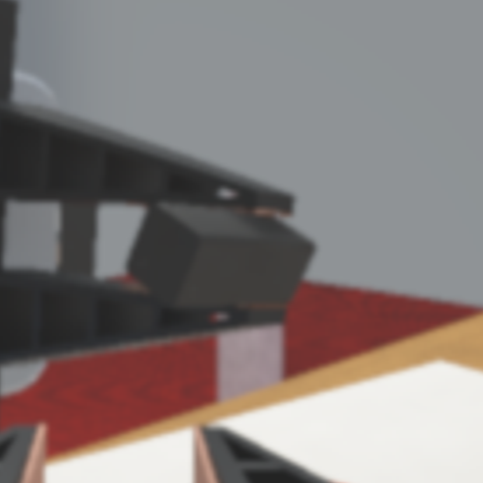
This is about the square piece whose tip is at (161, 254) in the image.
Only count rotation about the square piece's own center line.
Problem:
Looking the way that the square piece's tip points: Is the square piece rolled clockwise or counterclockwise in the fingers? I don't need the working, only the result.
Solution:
Counterclockwise

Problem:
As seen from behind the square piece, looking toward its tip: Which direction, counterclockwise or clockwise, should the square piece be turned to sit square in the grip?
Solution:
Clockwise

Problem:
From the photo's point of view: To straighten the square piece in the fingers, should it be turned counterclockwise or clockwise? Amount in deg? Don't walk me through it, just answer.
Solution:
Counterclockwise, 24°

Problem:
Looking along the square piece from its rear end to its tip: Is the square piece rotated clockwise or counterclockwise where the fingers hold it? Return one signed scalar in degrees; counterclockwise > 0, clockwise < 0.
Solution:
24
